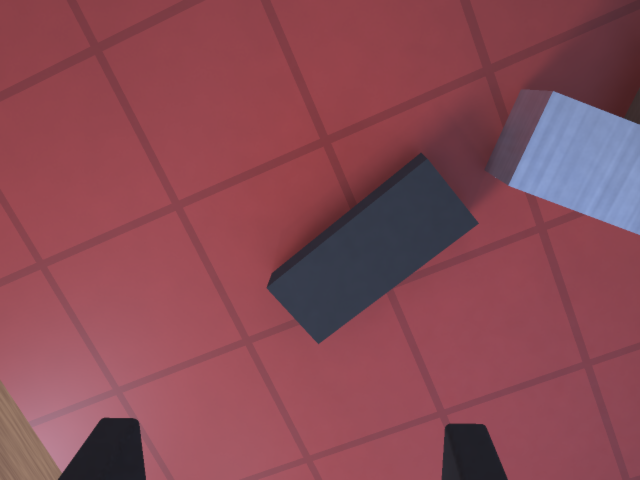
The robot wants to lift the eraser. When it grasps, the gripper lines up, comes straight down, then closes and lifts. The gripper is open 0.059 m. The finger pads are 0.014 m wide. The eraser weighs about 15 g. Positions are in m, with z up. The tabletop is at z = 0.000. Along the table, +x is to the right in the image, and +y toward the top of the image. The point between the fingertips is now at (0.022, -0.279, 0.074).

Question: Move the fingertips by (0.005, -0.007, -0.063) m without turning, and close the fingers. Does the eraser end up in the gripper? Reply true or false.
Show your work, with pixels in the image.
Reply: Open fingertips: (233, 340) and (422, 342)
Their height above the table: 0.011 m
Way in: clear.
The fingers overlap it by 0.002 m from their tips.
They only catch its edge, so the first finger pushes it aside.
Answer: false

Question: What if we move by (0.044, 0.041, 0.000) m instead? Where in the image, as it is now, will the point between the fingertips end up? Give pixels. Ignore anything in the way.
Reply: (541, 261)

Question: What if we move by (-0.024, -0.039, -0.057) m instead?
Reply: (233, 439)

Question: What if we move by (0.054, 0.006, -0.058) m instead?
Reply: (491, 313)

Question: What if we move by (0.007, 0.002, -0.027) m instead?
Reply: (331, 376)
